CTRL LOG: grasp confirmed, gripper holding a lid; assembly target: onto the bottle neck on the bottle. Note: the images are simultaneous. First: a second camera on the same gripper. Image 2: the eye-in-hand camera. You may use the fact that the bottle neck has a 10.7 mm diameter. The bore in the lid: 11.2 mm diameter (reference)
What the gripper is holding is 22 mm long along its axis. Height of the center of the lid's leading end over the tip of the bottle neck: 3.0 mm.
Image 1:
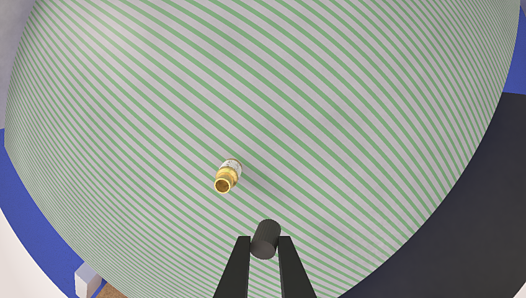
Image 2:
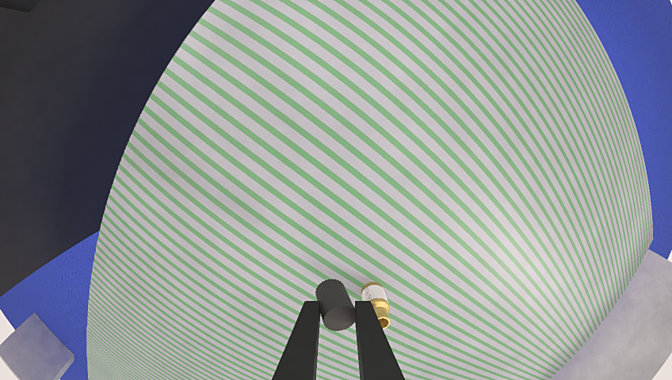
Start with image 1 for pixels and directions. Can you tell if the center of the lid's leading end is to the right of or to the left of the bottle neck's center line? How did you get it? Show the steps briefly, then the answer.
Leading end at [269, 228], bottle neck at [222, 186]
Gap along the axis ≈ 3.0 mm
Pushed straight on, it lands at [269, 225]
Its miss has a component of 55.6 px right
Scale that way ≈ 1.57 px/mm
Offset = 55.6 / 1.57 = 35.4 mm
Final answer: right
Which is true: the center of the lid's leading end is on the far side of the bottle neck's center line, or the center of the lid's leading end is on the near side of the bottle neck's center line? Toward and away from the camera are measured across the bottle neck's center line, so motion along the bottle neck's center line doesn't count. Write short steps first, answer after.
Image 1: leading end at [269, 228], bottle neck at [222, 186]
Image 2: leading end at [330, 291], bottle neck at [381, 323]
Let g be the gap along the axis, d the offset away from image 1's camera, and s the offset to the right in image 1
s ≈ 35.4 mm
In image 1 it looks 10.1 mm out along the axis: 0.47 g + 0.84 d - 0.26 s = 10.1
In image 2 it looks -23.0 mm out along the axis: 0.71 g - 0.61 d - 0.34 s = -23.0
Solving: g = 2.9 mm, d = 21.4 mm
Final answer: far side
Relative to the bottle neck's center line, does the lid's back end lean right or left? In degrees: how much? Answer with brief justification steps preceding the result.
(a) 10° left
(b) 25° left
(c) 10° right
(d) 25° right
Leading end at [269, 228]
20 mm back along its center line: [262, 248]
If it were straight, that would be at [268, 248]
The difference has a component of 5.9 px left
At about 1.74 px/mm, that's 5.9 / 1.74 = 3.4 mm
Its back end leans asin(3.4 / 20) = 10° that way, so its leading end points right
Final answer: a
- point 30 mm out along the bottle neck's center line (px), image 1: [208, 211]
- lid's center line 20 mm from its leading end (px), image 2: [339, 316]
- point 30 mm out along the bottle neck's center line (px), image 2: [392, 361]
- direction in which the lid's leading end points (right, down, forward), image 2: [-0.22, -0.25, 0.94]
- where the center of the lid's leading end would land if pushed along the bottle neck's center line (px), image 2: [330, 287]
